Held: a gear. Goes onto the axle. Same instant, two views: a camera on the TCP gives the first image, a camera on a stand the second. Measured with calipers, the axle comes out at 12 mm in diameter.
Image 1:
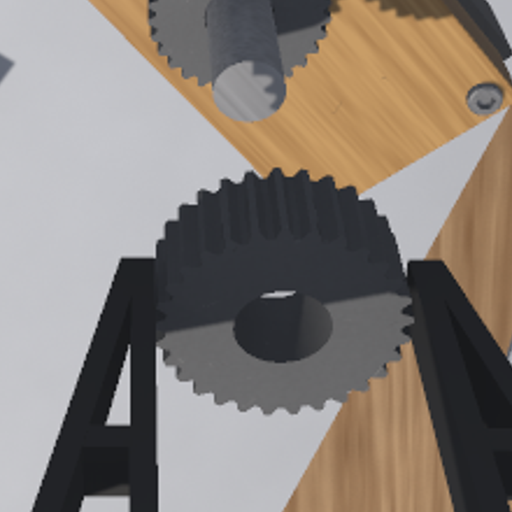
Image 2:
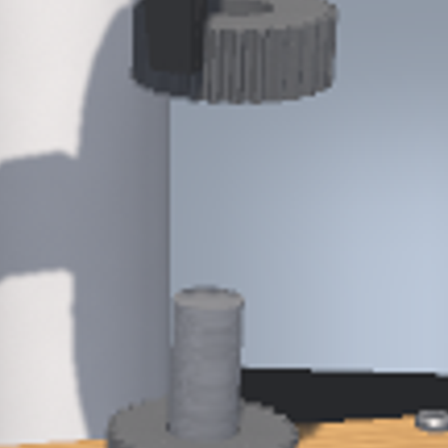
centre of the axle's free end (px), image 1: (249, 92)
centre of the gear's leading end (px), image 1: (274, 263)
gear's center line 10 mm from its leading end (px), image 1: (281, 316)
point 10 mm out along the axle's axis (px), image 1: (254, 128)
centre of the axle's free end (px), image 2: (208, 298)
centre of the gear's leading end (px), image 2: (231, 78)
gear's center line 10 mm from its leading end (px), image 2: (234, 18)
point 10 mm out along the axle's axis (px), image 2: (211, 242)
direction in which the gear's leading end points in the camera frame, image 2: [0.02, 0.93, 0.38]
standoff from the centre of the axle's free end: 38.3 mm
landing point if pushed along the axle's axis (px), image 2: (220, 299)
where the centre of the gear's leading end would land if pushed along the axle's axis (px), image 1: (252, 101)
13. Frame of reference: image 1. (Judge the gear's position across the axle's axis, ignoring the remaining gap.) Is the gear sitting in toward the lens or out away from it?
out
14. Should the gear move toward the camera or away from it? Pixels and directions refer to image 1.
toward
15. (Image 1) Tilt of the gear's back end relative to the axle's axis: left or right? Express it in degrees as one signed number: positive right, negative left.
0
